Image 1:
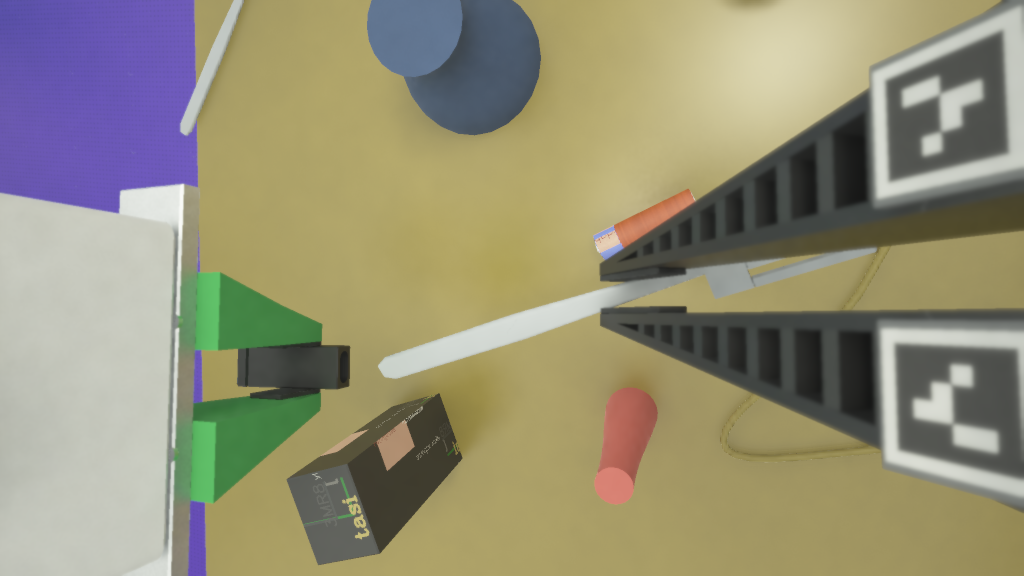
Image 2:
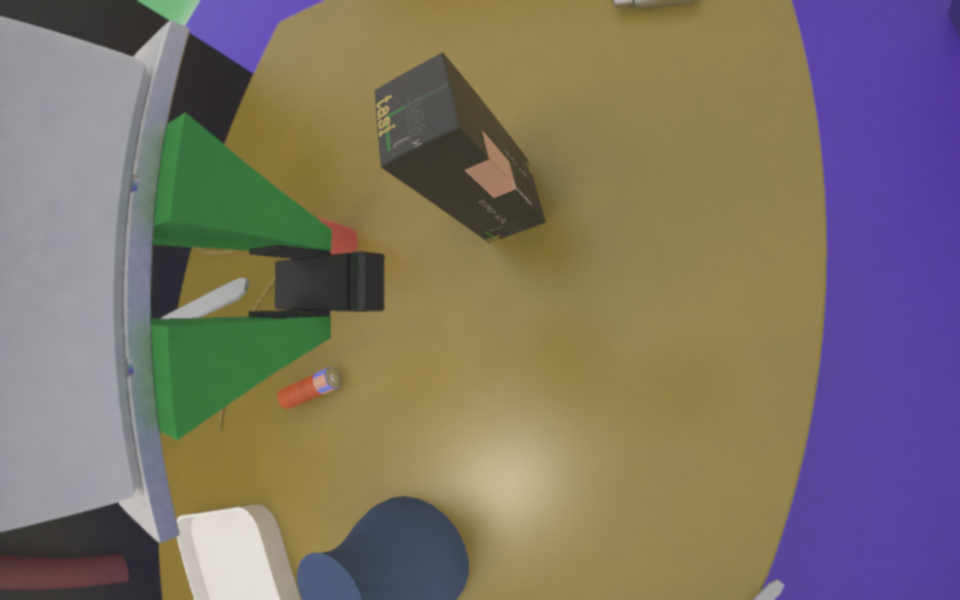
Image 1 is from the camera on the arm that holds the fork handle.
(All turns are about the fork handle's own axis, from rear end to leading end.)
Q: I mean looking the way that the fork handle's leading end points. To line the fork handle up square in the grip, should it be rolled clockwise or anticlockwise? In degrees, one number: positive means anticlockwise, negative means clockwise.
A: -29
